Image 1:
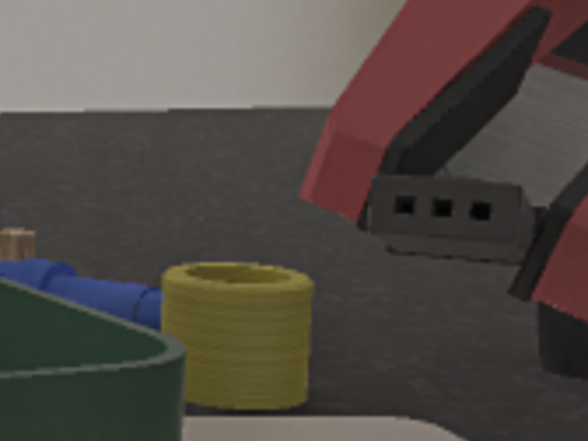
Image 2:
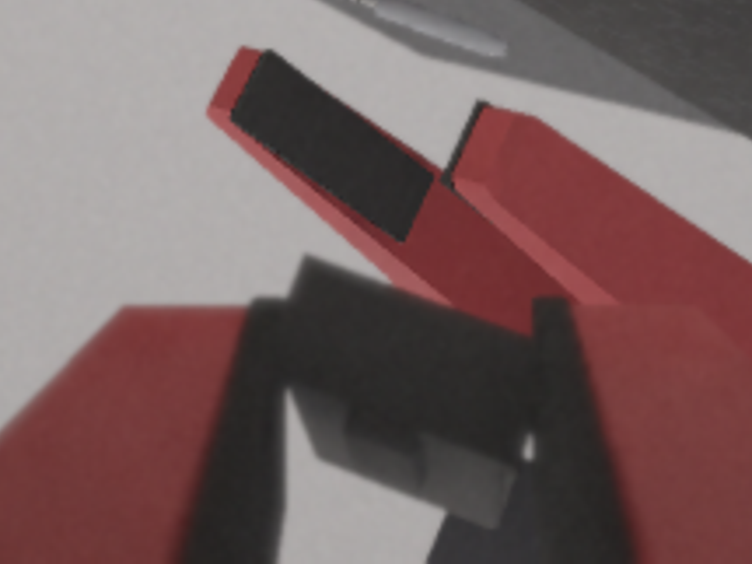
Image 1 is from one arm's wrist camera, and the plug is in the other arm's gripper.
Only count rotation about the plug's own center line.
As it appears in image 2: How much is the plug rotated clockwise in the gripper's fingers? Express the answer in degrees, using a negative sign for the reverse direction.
20.3

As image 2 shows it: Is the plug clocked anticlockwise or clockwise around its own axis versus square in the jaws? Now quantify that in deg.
Clockwise, 20.3°

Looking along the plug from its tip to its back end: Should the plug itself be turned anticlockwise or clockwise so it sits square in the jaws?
Clockwise

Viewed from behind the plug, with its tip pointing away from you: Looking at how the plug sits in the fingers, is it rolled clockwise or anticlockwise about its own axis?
Clockwise

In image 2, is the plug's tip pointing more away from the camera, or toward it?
Away
